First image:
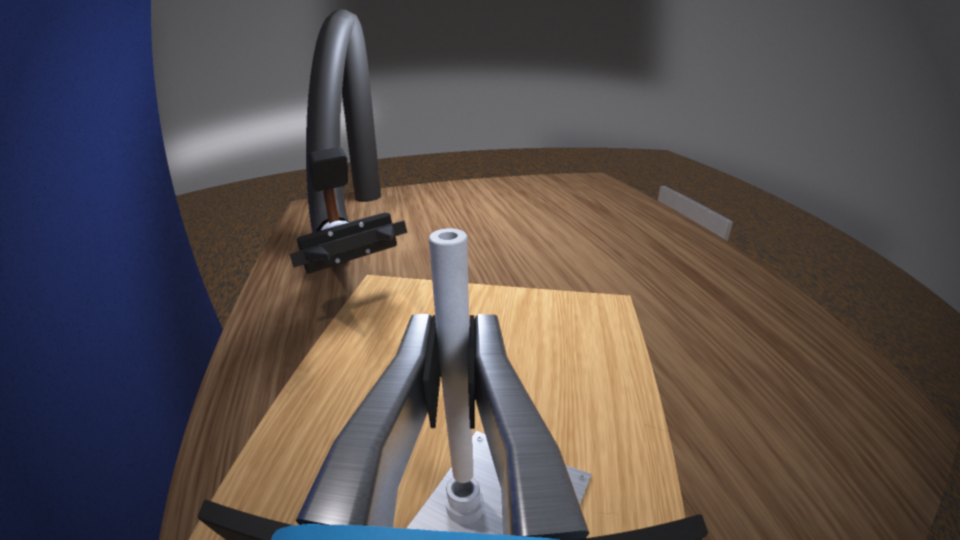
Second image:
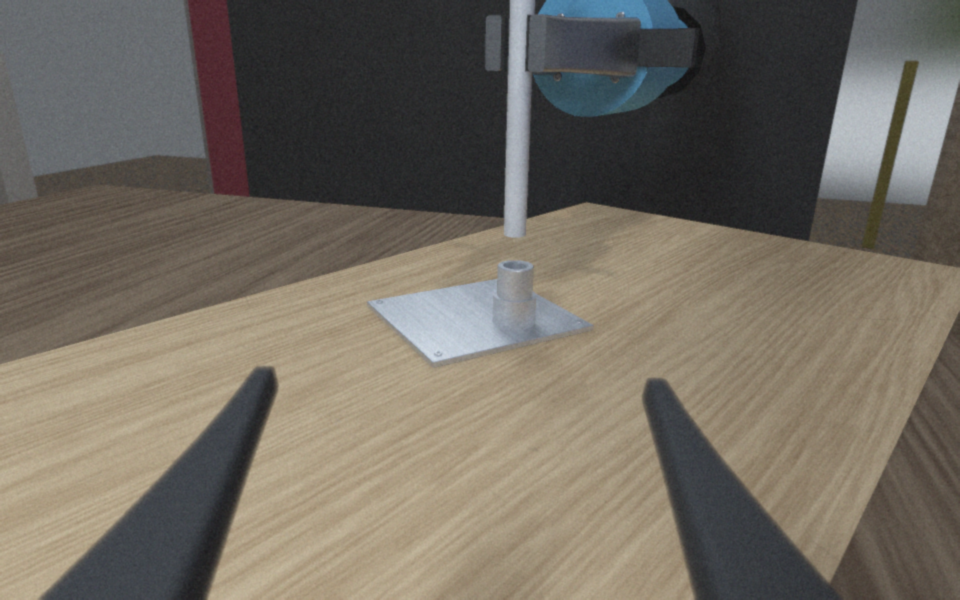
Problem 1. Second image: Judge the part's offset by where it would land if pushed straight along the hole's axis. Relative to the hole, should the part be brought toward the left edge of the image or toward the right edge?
It should be brought toward the right edge.
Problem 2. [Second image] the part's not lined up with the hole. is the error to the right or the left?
to the left
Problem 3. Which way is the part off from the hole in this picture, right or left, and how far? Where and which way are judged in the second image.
Left, 0.9 mm
